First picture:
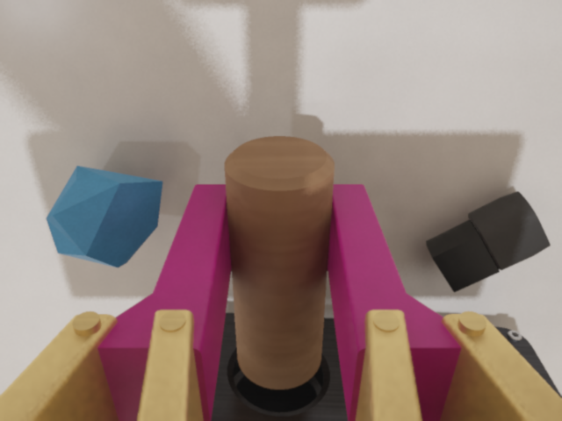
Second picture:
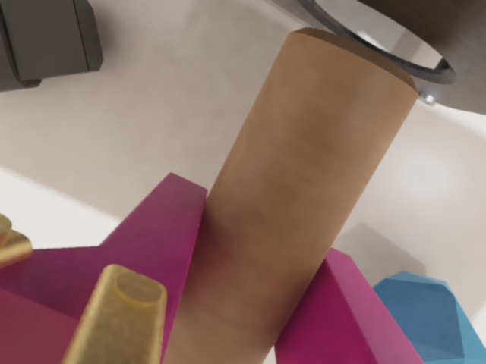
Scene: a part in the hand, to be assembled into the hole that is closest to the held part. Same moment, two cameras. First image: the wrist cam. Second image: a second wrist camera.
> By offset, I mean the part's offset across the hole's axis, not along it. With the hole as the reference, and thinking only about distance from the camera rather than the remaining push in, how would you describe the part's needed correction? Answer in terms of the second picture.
Closer to the camera
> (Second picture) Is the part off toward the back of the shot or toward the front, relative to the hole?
Toward the back
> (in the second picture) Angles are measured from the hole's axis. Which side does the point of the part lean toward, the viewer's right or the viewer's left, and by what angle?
The viewer's left, 4°
